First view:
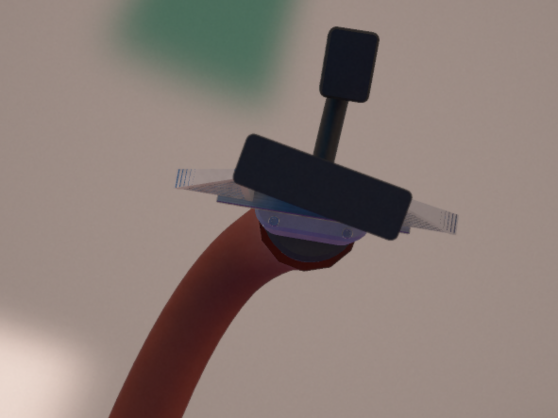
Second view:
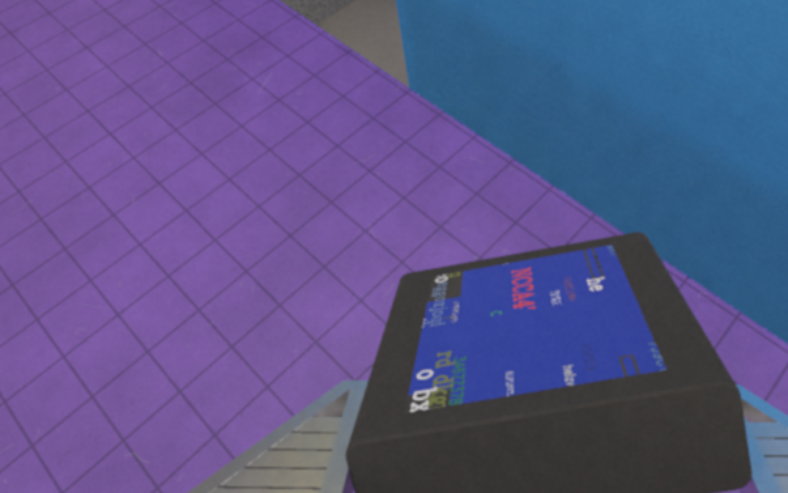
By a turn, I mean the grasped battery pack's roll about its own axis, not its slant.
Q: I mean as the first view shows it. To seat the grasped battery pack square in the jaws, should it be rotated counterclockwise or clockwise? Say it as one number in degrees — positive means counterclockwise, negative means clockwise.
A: 11
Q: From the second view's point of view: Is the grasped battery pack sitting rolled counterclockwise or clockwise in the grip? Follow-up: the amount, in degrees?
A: 11 deg counterclockwise
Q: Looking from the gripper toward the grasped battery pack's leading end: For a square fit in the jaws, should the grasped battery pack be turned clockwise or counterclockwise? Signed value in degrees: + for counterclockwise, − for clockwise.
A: -11
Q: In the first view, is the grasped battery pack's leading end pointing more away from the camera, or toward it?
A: toward
